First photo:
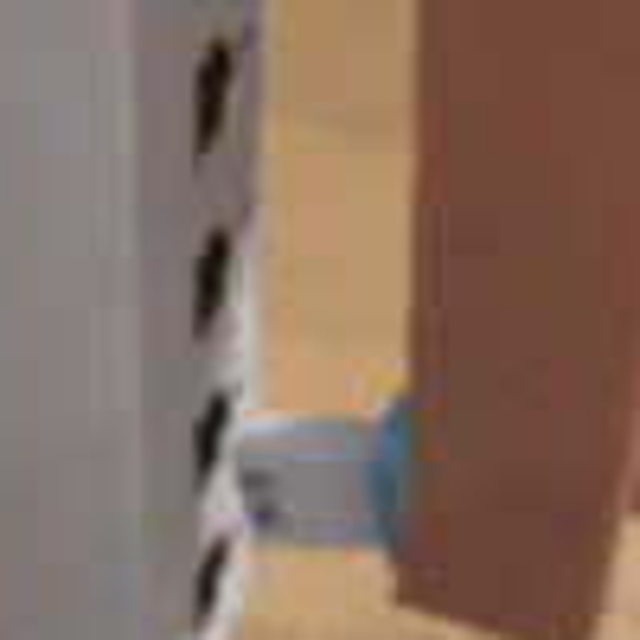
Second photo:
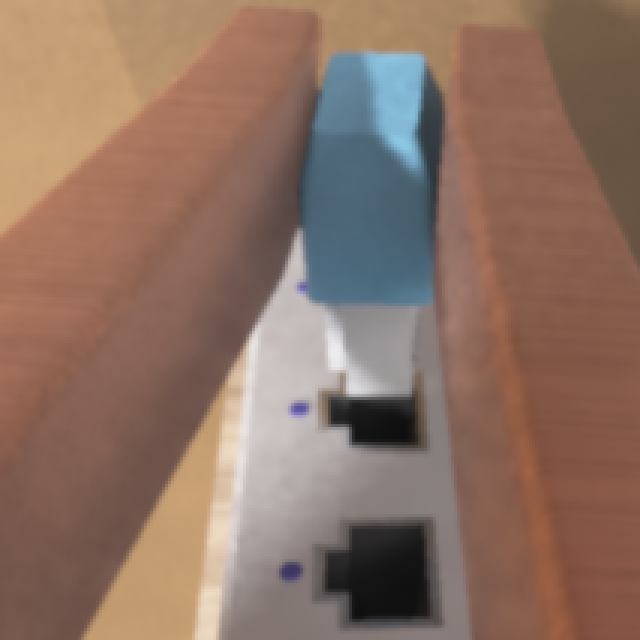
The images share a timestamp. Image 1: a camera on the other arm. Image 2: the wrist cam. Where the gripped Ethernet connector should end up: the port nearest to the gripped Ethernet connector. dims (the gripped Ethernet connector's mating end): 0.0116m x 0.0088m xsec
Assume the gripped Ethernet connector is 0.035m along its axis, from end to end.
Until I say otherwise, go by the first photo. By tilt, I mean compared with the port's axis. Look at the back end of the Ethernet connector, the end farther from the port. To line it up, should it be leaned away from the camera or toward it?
Away

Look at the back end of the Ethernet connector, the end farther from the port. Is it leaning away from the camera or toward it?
Toward it

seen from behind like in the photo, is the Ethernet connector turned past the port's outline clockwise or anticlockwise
clockwise

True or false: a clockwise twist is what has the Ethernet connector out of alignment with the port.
True

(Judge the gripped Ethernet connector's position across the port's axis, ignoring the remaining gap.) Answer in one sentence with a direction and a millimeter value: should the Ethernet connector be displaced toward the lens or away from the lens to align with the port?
It should be displaced 2.9 mm toward the lens.

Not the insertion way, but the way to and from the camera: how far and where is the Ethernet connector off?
2.9 mm too far from the camera
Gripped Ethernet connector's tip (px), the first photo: [249, 481]
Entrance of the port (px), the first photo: [208, 444]
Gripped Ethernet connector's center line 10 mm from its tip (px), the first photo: [344, 484]
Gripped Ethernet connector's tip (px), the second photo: [384, 351]
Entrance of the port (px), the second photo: [382, 409]
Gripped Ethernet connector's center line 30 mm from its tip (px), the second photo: [373, 134]
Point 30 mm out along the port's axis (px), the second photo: [402, 145]
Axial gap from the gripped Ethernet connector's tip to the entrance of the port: 4.4 mm
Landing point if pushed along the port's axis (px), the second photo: [382, 388]
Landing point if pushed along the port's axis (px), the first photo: [208, 468]

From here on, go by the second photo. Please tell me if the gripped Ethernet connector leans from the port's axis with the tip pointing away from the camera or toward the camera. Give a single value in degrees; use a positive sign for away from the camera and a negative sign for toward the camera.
+16

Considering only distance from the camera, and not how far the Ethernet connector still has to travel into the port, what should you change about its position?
Move it closer to the camera

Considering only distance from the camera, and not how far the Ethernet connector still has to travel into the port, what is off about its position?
It is too far from the camera
